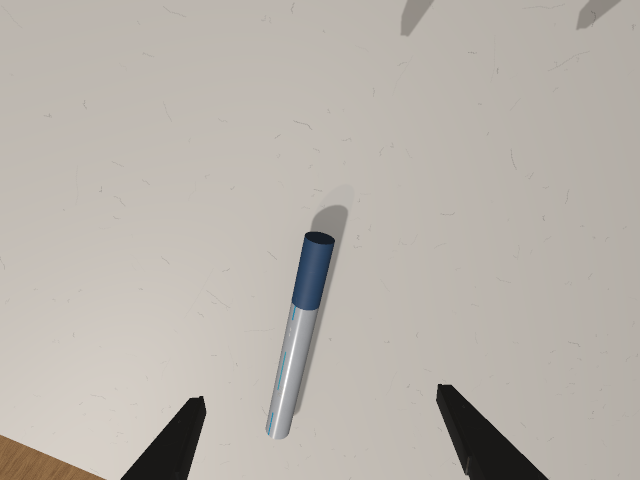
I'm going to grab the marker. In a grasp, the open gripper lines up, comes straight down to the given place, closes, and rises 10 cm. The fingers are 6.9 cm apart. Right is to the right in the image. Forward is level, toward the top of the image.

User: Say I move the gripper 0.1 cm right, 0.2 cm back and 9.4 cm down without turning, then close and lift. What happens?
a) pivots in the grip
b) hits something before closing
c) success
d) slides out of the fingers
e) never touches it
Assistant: d

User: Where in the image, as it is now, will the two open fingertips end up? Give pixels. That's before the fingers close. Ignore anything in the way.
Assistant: (249, 264) and (382, 258)

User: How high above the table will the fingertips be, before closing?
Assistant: 1.4 cm
